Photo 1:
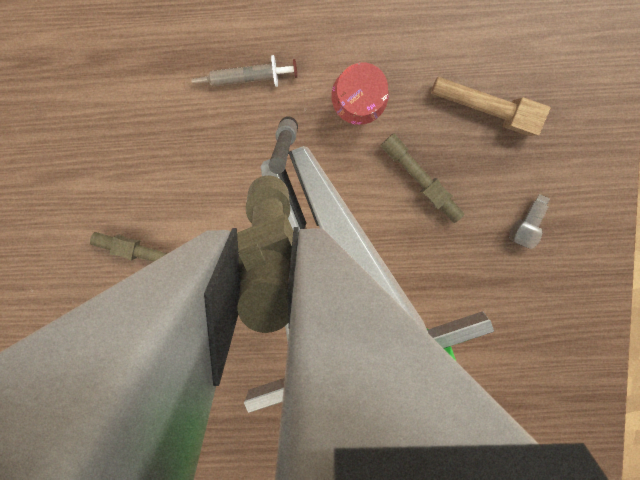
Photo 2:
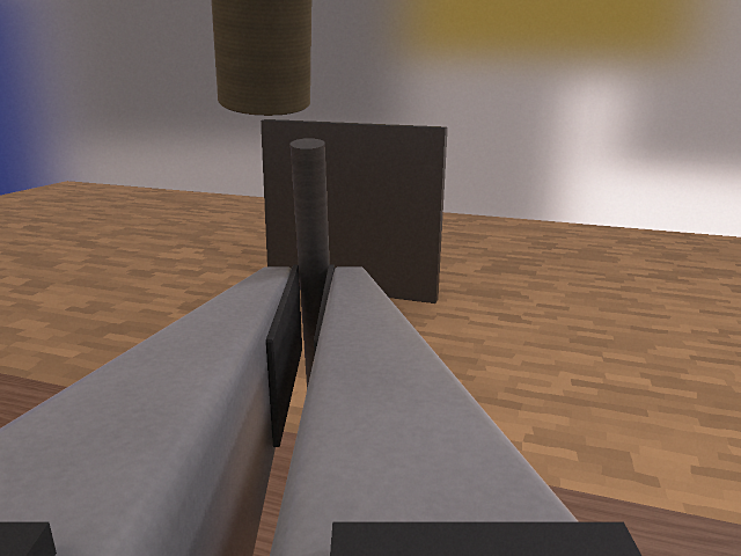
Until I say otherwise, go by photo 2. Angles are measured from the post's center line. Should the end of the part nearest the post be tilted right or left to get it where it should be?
right

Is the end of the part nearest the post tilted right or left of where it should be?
left

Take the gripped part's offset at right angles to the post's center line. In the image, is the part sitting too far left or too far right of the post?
Left

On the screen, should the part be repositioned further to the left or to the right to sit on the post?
It should be repositioned further to the right.

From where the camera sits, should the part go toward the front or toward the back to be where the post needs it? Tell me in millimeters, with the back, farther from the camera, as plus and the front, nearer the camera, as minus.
+5.9 mm

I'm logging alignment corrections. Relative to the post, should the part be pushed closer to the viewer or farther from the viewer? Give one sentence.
It should be pushed farther from the viewer.

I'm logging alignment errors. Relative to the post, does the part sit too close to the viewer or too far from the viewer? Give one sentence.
It sits too close to the viewer.

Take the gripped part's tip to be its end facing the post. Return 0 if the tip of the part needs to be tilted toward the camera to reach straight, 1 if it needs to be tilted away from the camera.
0
